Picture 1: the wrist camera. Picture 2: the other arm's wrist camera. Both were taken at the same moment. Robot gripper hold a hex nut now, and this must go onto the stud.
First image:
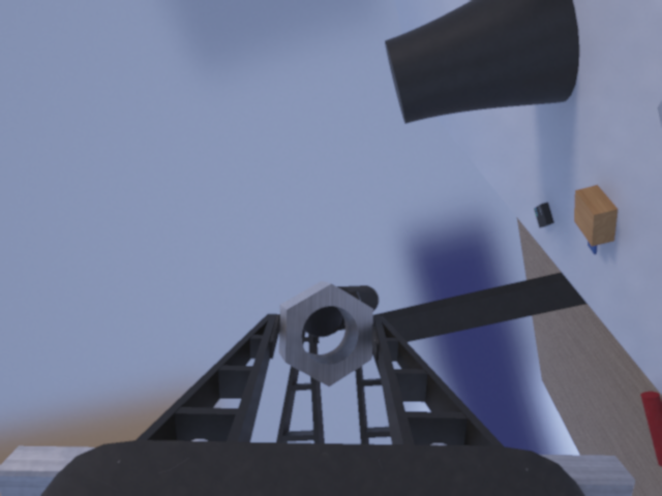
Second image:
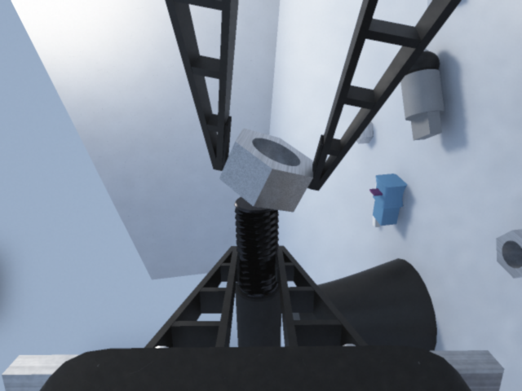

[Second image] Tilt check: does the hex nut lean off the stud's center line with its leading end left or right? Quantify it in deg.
left, 24.3°
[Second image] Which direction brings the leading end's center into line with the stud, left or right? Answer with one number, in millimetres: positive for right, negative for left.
-1
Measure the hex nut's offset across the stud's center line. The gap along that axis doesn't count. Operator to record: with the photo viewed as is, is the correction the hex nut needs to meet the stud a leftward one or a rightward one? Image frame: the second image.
Leftward
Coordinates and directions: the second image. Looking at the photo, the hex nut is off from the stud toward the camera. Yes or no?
Yes
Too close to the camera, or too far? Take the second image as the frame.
Too close.
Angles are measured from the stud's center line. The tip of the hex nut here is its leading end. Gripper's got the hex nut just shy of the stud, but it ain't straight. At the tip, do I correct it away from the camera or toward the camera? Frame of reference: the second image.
Toward
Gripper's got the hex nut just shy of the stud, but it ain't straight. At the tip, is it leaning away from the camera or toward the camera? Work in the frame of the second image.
Away
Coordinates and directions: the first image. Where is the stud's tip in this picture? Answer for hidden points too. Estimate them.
(319, 314)
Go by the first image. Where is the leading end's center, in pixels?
(319, 327)
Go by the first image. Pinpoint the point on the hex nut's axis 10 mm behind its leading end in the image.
(327, 333)
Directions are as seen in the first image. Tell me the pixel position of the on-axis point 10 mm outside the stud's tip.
(313, 316)
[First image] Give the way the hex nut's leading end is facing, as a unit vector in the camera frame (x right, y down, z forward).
[-0.26, 0.02, 0.97]
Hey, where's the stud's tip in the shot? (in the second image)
(256, 201)
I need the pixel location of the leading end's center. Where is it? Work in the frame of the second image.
(259, 186)
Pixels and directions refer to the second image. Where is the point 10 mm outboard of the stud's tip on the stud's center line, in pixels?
(255, 174)
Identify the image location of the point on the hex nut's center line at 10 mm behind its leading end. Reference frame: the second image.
(271, 161)
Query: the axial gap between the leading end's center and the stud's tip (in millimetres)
7 mm
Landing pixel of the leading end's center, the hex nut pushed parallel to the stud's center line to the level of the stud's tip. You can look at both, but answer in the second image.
(259, 205)
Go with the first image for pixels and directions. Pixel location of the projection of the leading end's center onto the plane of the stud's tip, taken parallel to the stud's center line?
(324, 325)
